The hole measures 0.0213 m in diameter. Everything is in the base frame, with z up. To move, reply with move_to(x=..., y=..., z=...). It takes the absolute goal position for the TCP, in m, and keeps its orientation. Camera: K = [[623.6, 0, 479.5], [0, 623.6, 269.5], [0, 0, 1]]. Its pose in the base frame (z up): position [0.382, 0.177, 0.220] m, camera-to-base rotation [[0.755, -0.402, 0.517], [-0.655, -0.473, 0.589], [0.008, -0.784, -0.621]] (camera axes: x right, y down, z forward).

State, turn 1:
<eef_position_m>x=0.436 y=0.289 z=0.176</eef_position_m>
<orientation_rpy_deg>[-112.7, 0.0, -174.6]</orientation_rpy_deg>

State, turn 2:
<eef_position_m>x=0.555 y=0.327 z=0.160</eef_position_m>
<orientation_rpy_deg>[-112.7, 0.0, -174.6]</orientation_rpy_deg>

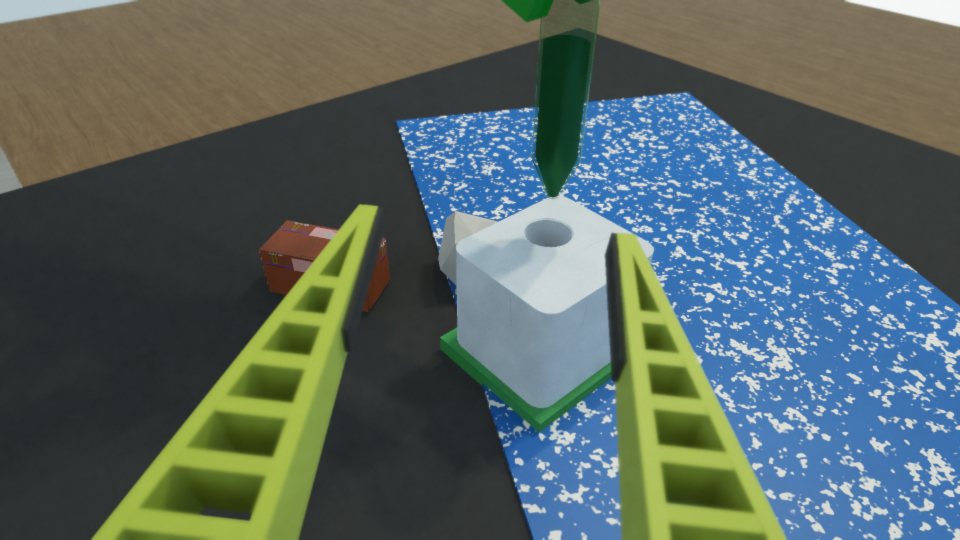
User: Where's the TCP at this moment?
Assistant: x=0.555 y=0.327 z=0.160
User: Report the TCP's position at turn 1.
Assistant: x=0.436 y=0.289 z=0.176
